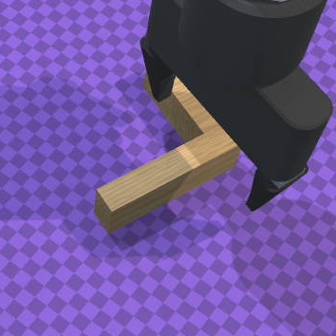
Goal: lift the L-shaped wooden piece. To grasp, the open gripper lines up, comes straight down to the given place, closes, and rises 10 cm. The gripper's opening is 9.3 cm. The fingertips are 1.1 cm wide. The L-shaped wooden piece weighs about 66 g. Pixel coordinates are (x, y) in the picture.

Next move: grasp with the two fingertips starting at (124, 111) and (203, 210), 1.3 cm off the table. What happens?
It's held firmly, and lifts cleanly.
